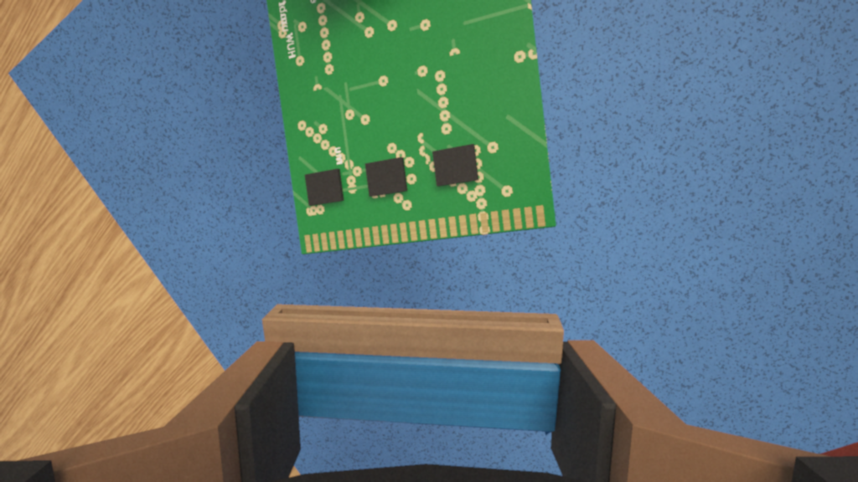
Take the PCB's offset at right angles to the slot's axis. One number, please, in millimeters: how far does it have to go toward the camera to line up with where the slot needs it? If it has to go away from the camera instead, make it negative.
+4.1 mm
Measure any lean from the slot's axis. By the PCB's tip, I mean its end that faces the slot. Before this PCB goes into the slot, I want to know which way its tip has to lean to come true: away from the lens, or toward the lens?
Away from the lens
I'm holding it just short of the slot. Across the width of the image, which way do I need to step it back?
To the left.
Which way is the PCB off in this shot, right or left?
It's off to the right.
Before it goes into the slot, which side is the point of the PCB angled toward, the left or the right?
It's angled toward the right.
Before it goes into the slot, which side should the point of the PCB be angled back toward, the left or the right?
It should be angled back toward the left.
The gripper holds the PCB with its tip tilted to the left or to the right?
The tip is tilted to the right.
